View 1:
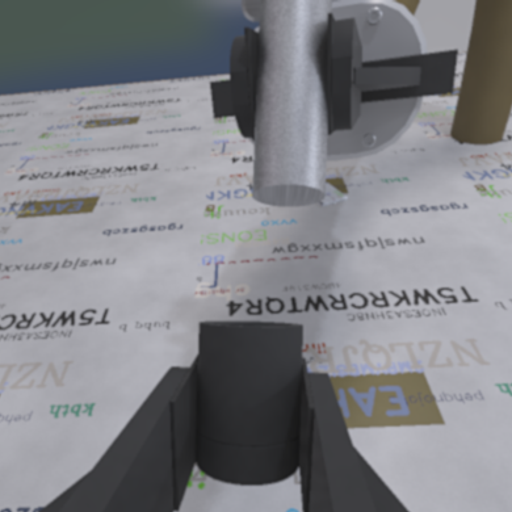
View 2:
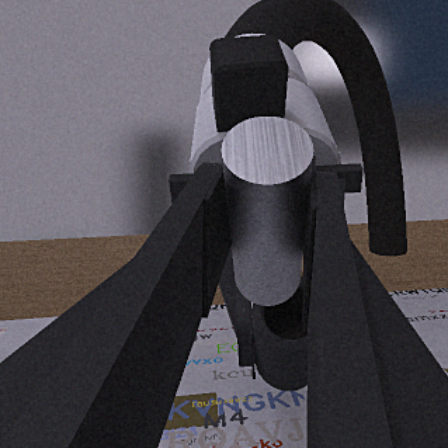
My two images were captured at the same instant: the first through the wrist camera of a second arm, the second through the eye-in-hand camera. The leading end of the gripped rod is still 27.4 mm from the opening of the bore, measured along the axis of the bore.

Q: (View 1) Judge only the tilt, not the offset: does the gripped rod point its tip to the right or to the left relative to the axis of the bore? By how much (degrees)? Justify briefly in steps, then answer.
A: Tip at (288, 196)
30 mm back along its center line: (293, 59)
If it were straight, that would be at (292, 54)
The difference has a component of 1.5 px to the right
At about 4.69 px/mm, that's 1.5 / 4.69 = 0.3 mm
Its back end leans asin(0.3 / 30) = 1° that way, so its tip points to the left
=> left, 1°

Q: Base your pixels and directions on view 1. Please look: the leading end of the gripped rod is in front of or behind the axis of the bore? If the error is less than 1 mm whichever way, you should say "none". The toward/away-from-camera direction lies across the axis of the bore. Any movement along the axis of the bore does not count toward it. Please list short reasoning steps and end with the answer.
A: View 1: tip at (288, 196), bore at (251, 323)
View 2: tip at (267, 272), bore at (290, 309)
Let g be the gap along the axis, d the offset away from view 1's camera, and s the offset to the right in view 1
s ≈ 7.1 mm
In view 1 it looks 27.6 mm out along the axis: 1.0 g + 0.06 d = 27.6
In view 2 it looks 7.3 mm out along the axis: 0.45 g - 0.87 d - 0.2 s = 7.3
Solving: g = 27.4 mm, d = 4.1 mm
=> behind

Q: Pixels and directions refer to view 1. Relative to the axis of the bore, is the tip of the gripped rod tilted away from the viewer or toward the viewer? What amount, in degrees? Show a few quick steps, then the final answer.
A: If it were straight, the gripped rod would be seen about 104° from end-on
It's seen about 107° from end-on
Its back end leans 107 - 104 = 3° away from the viewer, so its tip points toward the viewer
=> toward, 3°

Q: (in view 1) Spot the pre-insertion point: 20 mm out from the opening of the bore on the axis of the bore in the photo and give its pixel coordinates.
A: (253, 227)

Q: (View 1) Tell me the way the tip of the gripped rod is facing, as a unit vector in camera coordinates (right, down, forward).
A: [-0.04, 1.00, -0.02]

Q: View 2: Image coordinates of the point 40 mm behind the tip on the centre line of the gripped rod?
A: (267, 161)

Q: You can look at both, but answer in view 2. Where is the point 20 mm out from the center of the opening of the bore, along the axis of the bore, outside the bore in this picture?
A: (293, 271)

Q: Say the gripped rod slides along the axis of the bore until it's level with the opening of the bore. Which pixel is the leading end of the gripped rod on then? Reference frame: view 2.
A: (267, 326)

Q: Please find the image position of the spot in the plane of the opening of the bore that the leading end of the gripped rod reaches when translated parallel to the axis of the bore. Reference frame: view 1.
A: (284, 323)

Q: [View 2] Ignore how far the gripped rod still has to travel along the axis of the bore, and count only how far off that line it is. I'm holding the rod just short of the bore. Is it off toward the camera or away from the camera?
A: It's off toward the camera.
